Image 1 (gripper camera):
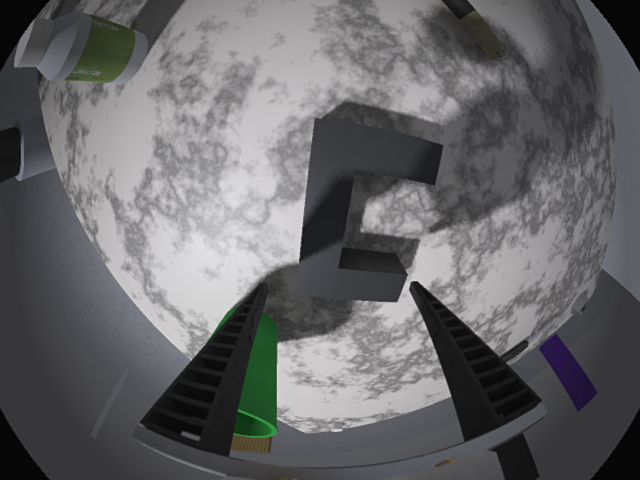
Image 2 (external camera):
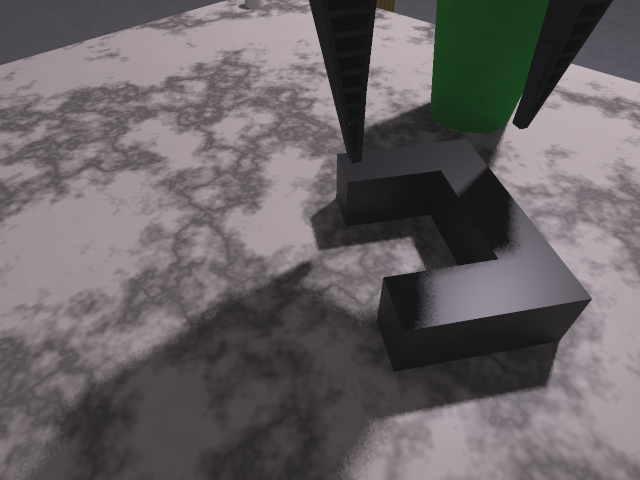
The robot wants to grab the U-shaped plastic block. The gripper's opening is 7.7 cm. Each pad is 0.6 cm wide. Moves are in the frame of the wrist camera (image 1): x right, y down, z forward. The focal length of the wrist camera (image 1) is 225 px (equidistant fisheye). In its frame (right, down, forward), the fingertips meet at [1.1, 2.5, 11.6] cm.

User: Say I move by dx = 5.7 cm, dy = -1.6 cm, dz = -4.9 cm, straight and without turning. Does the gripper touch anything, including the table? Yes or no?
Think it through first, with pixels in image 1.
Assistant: Path of the gripper's tip: [340, 287] to [496, 263]
Height above the table: 4.1 cm to 7.8 cm
Nothing is in the way.
Answer: No
